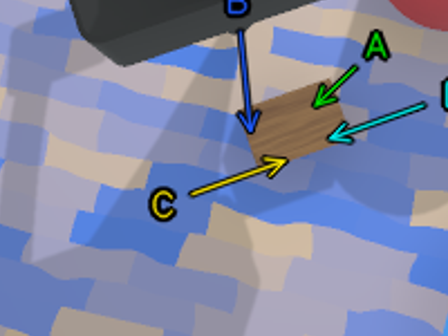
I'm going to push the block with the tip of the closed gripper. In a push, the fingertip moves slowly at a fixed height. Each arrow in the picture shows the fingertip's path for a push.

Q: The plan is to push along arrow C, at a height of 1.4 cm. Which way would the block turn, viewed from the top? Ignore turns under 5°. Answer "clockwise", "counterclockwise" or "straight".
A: counterclockwise
